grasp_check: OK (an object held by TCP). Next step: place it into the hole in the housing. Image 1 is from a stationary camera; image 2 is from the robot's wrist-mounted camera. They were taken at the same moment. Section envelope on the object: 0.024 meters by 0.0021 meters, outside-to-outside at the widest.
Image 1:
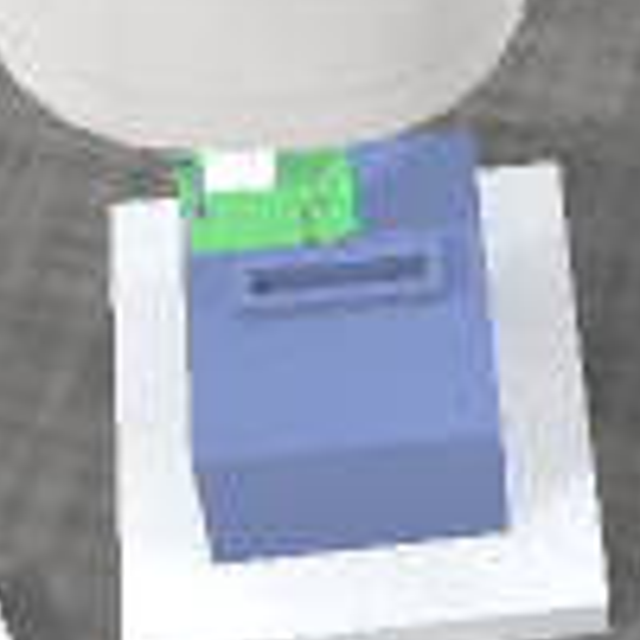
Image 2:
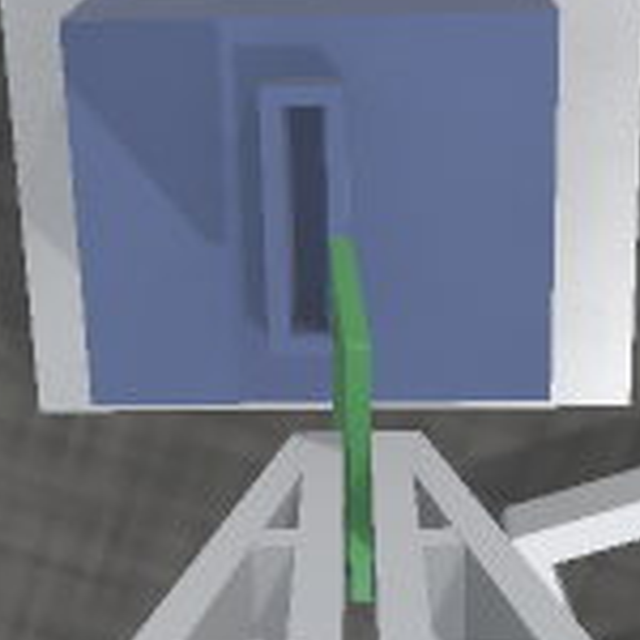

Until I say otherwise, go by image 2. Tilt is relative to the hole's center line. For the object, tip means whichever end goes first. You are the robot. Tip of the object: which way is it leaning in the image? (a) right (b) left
b
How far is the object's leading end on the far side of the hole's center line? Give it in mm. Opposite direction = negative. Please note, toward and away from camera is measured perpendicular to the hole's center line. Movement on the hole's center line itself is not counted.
8
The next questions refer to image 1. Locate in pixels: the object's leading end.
(273, 241)
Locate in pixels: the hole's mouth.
(338, 272)
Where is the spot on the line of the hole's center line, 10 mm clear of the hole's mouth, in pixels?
(333, 236)
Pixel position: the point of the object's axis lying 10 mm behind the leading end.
(268, 208)
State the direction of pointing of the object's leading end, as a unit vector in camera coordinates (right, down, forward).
[-0.09, 0.52, 0.85]
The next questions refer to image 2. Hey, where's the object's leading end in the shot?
(342, 348)
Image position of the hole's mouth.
(305, 224)
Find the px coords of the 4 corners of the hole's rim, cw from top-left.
(281, 108), (321, 107), (327, 334), (290, 335)
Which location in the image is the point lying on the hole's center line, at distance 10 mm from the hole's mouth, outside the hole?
(300, 251)
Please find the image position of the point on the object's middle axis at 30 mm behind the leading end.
(358, 467)
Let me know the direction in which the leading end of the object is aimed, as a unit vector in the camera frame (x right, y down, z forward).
[-0.04, -0.35, 0.94]
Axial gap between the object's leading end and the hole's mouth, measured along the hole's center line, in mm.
17 mm
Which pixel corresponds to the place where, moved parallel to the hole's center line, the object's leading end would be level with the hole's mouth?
(346, 295)
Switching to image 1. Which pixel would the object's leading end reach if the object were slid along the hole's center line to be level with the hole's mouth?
(283, 302)
